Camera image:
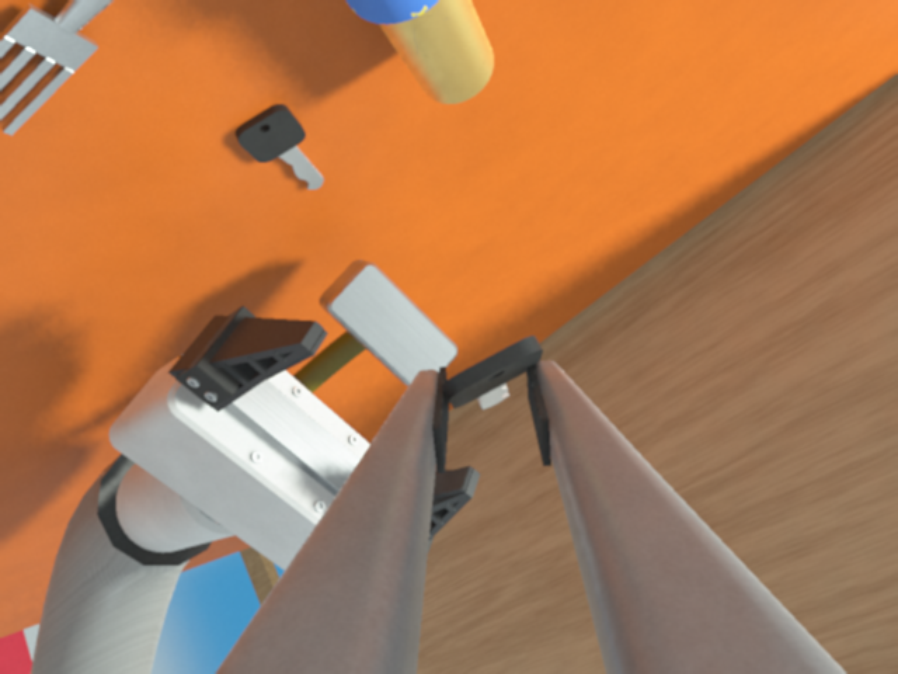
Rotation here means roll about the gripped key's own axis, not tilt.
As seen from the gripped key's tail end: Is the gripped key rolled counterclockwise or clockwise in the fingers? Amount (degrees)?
counterclockwise, 24°
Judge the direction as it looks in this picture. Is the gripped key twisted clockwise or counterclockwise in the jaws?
counterclockwise
